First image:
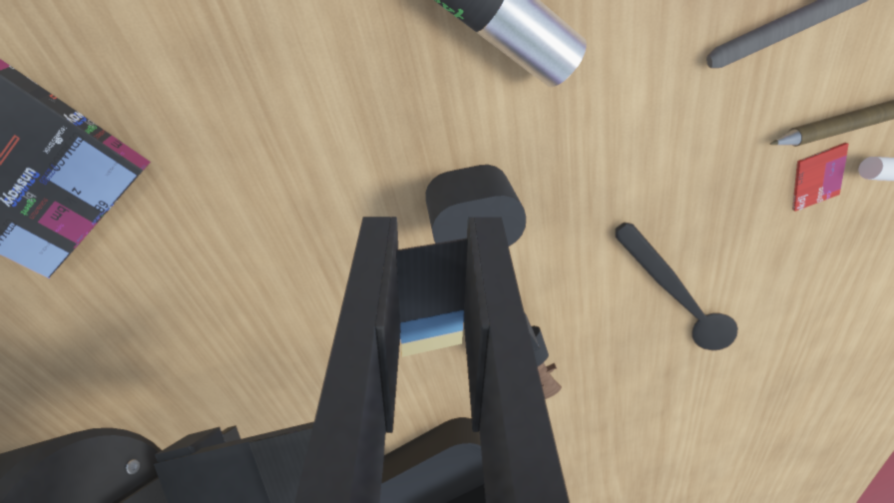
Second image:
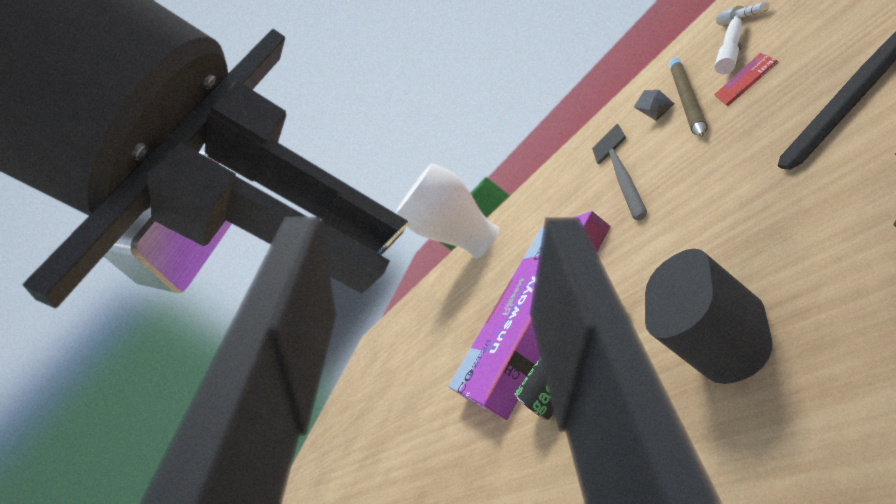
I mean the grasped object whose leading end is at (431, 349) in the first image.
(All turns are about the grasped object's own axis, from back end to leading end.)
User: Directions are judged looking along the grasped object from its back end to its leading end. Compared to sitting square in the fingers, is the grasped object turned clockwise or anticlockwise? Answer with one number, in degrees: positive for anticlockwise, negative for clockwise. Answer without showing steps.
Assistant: 16
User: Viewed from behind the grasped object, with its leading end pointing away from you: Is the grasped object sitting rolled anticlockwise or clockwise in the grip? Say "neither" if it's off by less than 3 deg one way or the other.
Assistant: anticlockwise
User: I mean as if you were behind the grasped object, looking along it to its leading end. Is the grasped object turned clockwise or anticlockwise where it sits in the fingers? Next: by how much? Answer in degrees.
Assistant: 16 deg anticlockwise
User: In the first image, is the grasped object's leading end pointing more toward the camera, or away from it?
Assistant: away
